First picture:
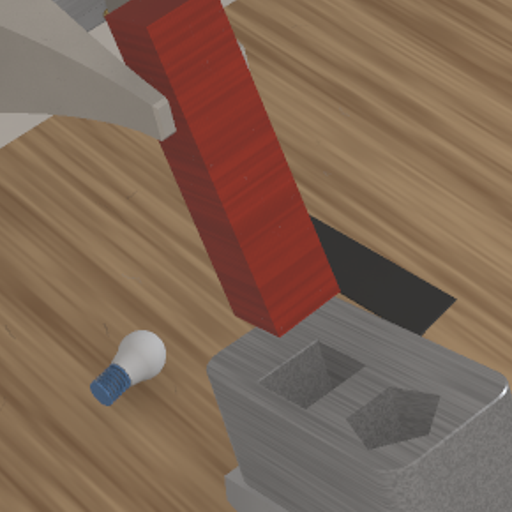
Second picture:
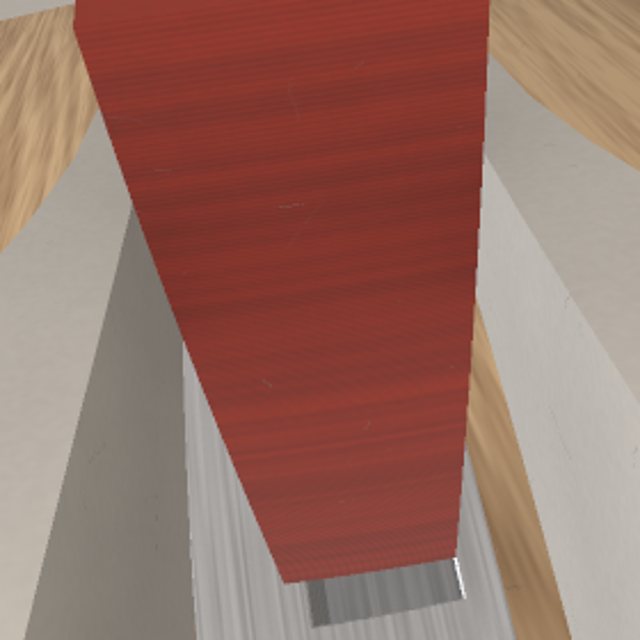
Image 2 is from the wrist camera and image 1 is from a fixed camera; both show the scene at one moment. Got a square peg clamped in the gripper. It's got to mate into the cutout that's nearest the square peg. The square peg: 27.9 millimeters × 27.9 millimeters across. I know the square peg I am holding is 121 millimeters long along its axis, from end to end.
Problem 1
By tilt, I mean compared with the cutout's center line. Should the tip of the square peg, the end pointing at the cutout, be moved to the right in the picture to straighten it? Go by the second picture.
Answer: Yes

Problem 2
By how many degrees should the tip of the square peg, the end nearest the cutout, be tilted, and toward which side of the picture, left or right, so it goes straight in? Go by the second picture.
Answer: 3.3° to the right

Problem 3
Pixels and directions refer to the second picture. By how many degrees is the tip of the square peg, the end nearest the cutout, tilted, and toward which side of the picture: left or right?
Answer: 3.3° to the left

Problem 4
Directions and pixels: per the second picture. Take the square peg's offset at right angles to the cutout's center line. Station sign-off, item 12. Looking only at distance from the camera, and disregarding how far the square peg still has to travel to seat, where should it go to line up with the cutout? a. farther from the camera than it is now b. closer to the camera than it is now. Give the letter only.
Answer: a

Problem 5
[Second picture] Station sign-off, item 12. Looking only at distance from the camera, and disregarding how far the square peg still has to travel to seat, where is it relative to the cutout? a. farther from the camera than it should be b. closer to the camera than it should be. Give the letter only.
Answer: b

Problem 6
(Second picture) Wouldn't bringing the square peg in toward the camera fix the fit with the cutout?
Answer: No

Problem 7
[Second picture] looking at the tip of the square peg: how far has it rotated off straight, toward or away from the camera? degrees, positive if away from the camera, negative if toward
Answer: +3.2°
